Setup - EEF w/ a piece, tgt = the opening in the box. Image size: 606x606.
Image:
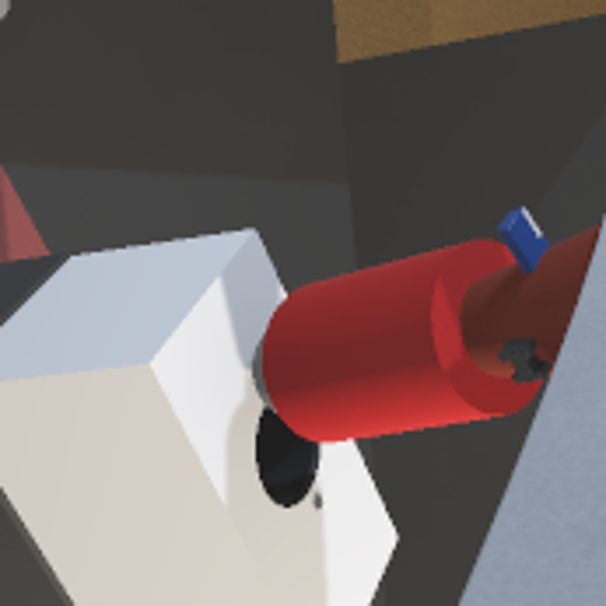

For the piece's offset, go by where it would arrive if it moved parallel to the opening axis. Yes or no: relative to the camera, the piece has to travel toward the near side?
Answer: No

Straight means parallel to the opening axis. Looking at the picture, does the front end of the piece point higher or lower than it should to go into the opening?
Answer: lower

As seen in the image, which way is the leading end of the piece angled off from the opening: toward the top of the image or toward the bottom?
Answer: bottom

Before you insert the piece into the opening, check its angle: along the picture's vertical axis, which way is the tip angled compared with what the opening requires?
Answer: Down

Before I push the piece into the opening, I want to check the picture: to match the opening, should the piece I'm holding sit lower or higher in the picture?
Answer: lower

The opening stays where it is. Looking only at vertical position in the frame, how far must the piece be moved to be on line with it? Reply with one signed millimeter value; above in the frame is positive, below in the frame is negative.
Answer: -11 mm

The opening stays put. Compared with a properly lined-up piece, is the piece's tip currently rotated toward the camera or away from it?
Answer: The tip is rotated 18.2° away from the camera.
